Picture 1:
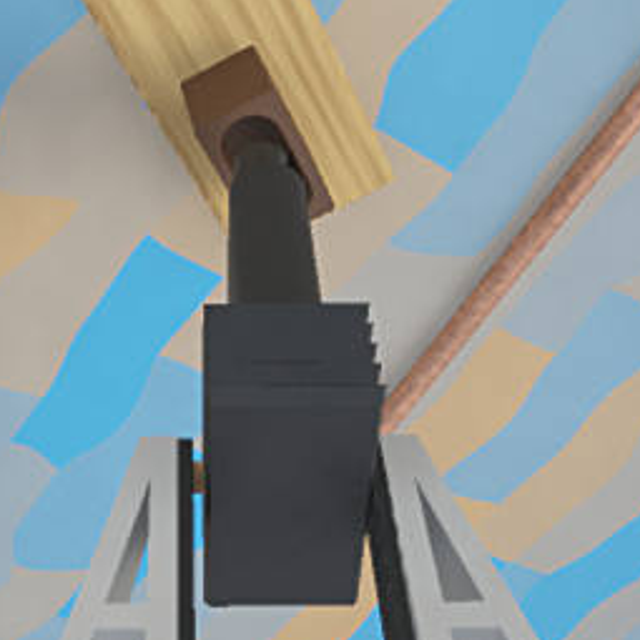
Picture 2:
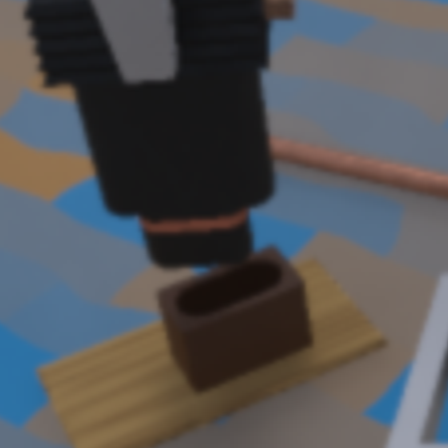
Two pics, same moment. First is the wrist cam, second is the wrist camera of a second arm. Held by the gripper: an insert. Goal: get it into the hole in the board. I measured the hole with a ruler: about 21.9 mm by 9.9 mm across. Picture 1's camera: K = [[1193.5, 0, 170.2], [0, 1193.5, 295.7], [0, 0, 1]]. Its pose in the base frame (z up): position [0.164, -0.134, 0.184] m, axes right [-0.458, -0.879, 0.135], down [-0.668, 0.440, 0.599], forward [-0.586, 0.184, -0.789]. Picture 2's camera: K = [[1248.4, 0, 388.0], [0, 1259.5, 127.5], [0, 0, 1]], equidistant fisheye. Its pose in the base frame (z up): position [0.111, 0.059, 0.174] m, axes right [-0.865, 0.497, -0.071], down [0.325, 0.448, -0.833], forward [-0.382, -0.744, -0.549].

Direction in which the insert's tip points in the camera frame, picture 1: [0.01, -0.62, 0.78]
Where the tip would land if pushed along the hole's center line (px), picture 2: (211, 301)
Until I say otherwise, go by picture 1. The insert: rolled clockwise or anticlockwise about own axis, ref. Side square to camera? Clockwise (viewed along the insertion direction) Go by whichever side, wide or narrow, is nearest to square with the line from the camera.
Clockwise
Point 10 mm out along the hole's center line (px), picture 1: (279, 204)
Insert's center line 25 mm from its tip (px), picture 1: (268, 296)
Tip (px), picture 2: (201, 252)
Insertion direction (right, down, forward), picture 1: [-0.13, -0.60, 0.79]
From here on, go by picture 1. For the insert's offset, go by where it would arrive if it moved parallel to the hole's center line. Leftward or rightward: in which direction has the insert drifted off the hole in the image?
Leftward
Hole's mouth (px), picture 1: (267, 171)
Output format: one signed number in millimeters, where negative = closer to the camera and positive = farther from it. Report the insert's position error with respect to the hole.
-4.4
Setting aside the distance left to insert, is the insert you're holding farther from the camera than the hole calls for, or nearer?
Nearer
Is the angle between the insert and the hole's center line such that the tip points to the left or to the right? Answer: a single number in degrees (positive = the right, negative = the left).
8
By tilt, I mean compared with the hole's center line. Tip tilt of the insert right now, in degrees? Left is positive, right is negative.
-8°
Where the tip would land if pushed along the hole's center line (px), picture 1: (244, 156)
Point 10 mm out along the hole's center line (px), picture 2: (221, 246)
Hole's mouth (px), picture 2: (229, 286)
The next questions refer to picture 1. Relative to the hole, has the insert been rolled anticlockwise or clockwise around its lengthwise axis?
Clockwise
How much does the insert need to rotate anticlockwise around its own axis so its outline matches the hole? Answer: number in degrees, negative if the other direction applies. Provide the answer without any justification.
27
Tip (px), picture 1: (258, 195)
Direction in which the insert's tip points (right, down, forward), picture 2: [0.04, 0.75, 0.66]
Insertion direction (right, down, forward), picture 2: [0.07, 0.83, 0.55]
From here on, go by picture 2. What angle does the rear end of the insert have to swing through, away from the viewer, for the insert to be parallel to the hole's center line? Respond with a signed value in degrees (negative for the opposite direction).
8
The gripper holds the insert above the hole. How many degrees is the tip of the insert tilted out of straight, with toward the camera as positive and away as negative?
-8°
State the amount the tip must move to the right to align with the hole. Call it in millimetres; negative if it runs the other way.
3.9
